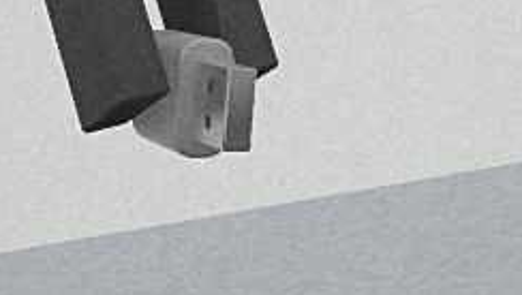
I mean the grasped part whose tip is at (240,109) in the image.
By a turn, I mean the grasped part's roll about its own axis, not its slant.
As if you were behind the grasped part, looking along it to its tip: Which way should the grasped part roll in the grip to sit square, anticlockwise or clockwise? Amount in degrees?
clockwise, 13.2°
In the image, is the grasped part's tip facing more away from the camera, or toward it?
toward
